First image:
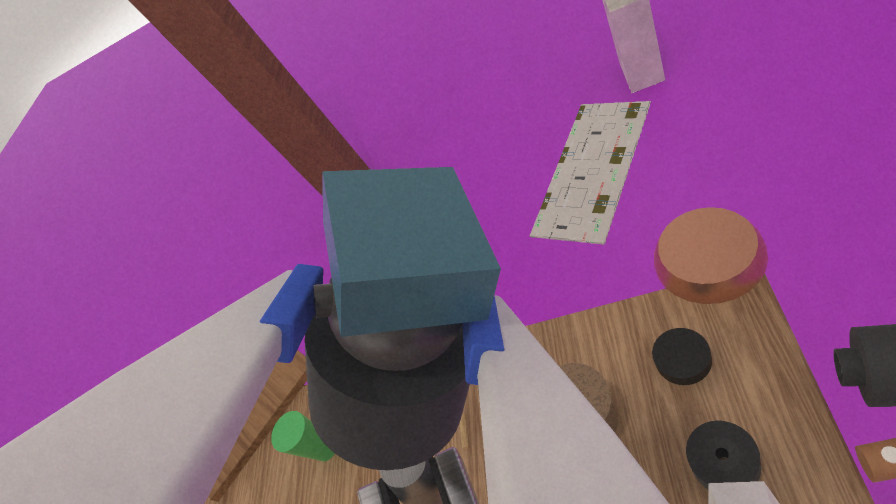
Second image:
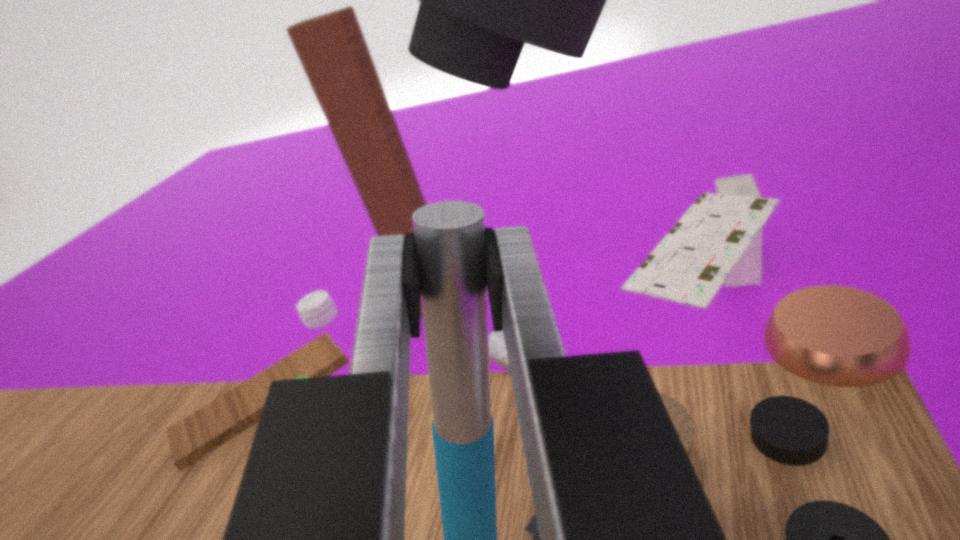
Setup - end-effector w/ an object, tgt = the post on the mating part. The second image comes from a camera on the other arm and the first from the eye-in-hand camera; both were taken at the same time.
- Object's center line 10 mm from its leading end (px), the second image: [475, 15]
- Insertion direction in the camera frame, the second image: [0.03, 0.87, 0.49]
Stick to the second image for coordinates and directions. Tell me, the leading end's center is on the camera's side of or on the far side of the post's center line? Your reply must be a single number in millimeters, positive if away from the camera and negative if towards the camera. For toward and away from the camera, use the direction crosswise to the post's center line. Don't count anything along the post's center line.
-0.9
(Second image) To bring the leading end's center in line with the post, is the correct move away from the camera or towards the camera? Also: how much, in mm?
0.9 mm away
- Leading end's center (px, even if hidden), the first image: [385, 417]
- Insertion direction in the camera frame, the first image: [0.23, 0.68, 0.70]
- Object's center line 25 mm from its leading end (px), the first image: [390, 365]
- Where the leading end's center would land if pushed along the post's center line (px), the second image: [466, 214]
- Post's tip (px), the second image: [448, 214]
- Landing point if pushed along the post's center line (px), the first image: [414, 460]
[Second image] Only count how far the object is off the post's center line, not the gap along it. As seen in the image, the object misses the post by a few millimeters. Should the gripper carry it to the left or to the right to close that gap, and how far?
To the left, 4.1 mm
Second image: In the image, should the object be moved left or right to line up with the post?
Left
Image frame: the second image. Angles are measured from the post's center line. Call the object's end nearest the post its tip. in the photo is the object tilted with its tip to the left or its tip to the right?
left
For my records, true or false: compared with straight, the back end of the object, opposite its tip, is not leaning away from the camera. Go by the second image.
True
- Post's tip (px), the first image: [402, 463]
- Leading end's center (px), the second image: [459, 68]
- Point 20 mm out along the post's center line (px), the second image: [442, 124]
